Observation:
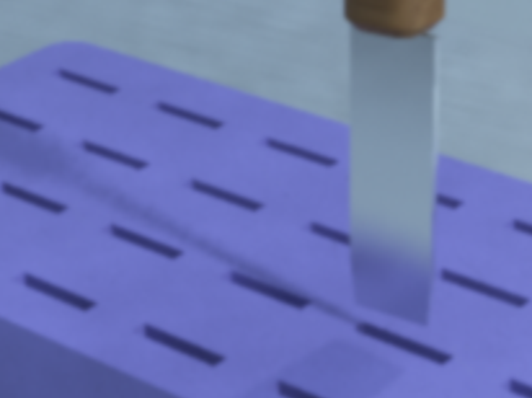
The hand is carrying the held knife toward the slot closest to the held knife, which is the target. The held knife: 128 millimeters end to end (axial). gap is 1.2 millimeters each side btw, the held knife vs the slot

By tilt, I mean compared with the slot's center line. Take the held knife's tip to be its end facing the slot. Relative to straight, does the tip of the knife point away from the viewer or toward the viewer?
toward
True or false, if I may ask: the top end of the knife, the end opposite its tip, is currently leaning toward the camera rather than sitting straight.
False
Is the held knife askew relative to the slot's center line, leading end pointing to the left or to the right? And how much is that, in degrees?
right, 1°
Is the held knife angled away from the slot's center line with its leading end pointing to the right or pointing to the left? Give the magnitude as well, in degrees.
right, 1°
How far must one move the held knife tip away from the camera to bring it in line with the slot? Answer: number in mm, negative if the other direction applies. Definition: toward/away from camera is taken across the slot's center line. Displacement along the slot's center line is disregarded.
-1
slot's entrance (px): (402, 342)
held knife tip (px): (391, 314)
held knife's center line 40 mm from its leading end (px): (393, 83)
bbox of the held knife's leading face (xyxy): [355, 303, 428, 326]
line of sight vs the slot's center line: 58°
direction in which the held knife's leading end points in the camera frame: [0.05, 0.87, 0.48]
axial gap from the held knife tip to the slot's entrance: 5 mm
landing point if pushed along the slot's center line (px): (390, 340)
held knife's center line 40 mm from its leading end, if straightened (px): (396, 92)
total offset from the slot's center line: 2 mm
